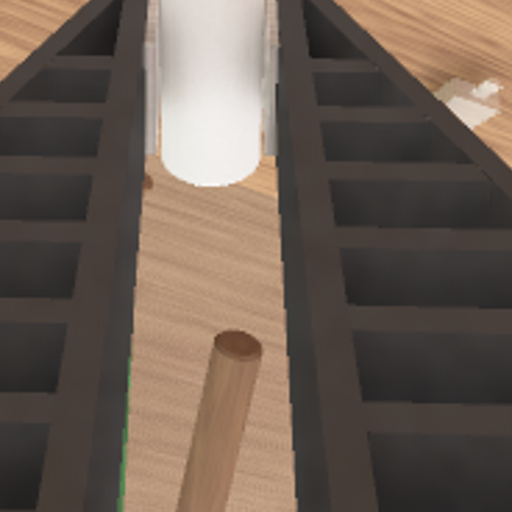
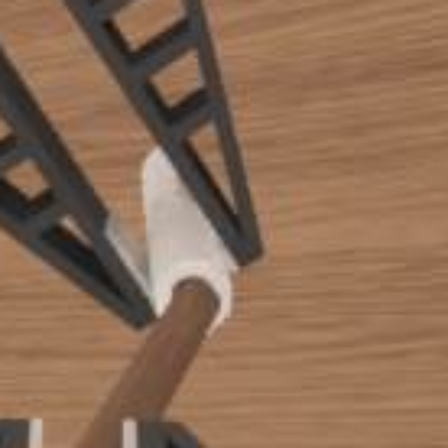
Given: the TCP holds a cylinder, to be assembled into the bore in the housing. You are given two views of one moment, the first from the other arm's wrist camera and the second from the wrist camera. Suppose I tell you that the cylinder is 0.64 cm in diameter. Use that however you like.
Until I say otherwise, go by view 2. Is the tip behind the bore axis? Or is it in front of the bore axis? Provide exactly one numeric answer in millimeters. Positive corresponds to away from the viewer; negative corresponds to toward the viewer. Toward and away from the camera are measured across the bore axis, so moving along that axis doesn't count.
-9
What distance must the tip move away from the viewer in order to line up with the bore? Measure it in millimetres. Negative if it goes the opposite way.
9
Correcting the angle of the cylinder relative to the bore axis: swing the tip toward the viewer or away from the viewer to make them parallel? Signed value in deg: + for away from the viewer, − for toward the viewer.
-5.1
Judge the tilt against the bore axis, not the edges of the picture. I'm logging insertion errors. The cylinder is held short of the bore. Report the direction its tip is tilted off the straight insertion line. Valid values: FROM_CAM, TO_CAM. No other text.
FROM_CAM
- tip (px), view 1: [239, 342]
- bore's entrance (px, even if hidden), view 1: [210, 157]
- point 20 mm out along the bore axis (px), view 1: [209, 280]
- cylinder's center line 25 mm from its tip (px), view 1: [203, 497]
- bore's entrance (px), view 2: [193, 299]
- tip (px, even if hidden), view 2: [197, 302]
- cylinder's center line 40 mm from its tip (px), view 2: [133, 410]
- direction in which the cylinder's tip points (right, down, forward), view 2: [0.27, -0.38, 0.88]
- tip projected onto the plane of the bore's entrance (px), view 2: [188, 246]
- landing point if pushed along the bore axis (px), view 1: [242, 197]
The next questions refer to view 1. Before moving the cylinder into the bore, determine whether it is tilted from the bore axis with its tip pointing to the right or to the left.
right
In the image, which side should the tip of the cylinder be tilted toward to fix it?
Left
